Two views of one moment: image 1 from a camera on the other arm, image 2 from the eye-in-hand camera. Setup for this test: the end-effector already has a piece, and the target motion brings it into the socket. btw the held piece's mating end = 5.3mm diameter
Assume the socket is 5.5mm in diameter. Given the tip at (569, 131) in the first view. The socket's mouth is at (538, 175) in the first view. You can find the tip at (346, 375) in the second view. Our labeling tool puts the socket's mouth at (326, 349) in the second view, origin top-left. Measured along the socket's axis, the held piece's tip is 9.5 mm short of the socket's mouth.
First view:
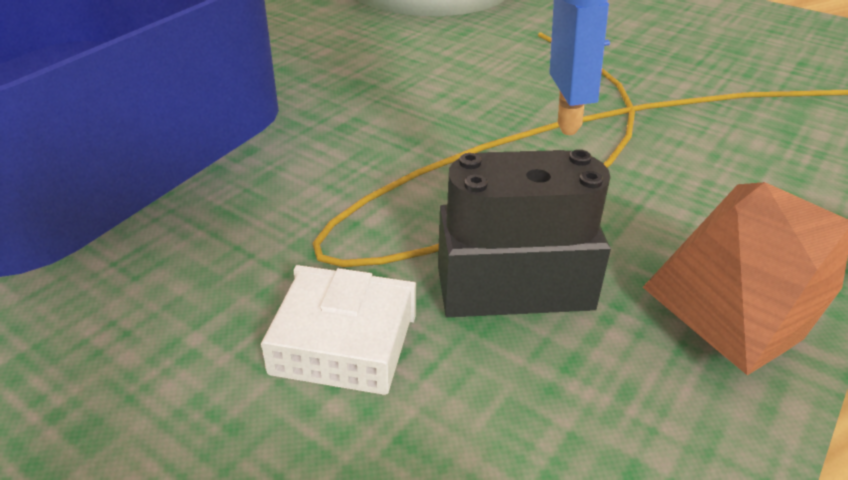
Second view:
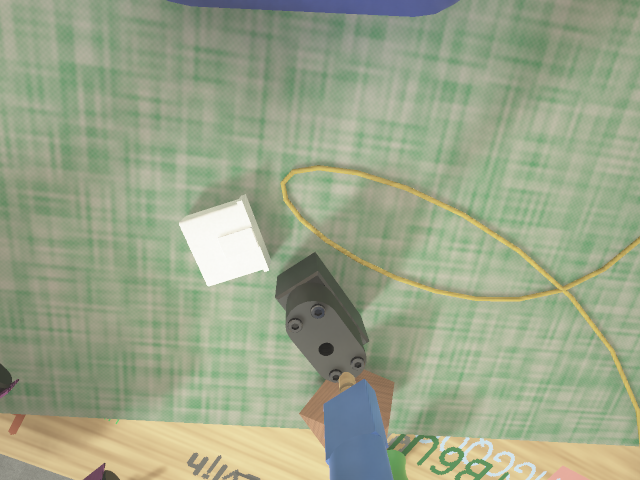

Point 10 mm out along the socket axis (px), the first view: (544, 137)
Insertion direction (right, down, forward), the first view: [-0.02, 0.78, 0.62]
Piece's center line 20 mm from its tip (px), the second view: (352, 421)
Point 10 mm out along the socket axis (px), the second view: (328, 368)
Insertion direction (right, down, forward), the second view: [-0.07, -0.32, 0.94]
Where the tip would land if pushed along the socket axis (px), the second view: (342, 357)
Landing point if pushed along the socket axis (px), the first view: (563, 168)
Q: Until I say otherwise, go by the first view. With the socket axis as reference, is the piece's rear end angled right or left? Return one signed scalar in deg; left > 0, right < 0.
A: 4
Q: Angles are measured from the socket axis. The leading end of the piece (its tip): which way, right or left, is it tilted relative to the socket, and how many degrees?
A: Right, 4°
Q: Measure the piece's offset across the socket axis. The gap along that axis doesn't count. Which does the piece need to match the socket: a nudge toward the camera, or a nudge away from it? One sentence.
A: It needs a nudge toward the camera.
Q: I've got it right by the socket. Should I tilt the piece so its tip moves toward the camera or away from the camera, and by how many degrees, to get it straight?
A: Tip toward the camera, 2°
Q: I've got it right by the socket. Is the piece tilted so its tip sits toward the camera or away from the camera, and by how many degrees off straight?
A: Tip away from the camera, 2°
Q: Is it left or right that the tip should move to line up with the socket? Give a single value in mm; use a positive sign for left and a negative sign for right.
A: 5
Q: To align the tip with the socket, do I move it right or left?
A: Left
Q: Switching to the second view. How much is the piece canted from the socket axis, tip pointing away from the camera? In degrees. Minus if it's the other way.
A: 4
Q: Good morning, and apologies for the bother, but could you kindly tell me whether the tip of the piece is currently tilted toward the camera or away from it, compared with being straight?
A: Away
